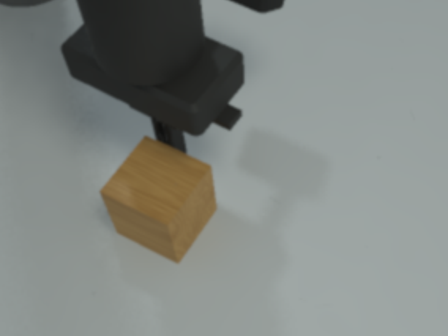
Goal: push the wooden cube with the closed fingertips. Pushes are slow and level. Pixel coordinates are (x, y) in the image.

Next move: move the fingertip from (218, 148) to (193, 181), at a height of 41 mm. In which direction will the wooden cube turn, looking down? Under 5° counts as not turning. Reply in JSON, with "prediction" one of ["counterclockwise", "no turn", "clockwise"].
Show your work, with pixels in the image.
In the image, it goes mostly down.
The center of mass is at (162, 200). Projected to the push's height, it's at (158, 188).
The push's line passes right of the center of mass.
Pushing down, right of the center of mass, turns it clockwise.
Answer: {"prediction": "clockwise"}
